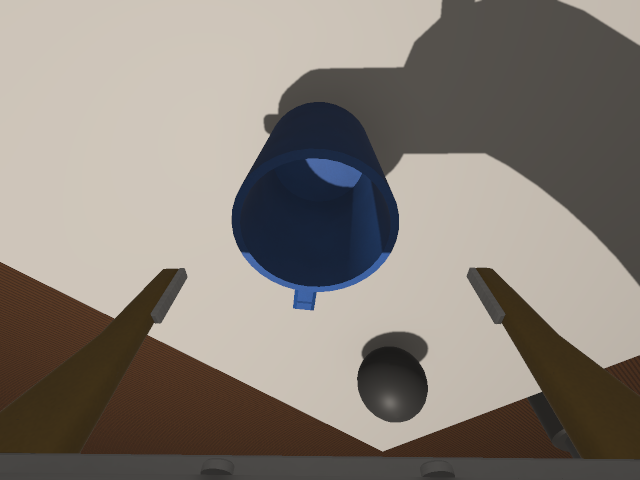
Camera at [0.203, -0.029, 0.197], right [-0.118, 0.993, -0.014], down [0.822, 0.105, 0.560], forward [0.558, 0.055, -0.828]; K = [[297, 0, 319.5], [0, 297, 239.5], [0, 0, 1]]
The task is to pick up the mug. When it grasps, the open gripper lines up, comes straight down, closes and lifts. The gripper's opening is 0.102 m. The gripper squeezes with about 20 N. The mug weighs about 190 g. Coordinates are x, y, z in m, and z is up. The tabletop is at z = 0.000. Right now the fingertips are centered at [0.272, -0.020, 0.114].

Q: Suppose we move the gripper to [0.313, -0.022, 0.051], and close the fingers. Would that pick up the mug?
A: Yes.

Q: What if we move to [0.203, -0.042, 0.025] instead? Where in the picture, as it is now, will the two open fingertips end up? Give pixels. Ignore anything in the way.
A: [191, 36] and [405, 33]

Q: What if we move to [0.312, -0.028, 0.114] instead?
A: [179, 339] and [412, 339]
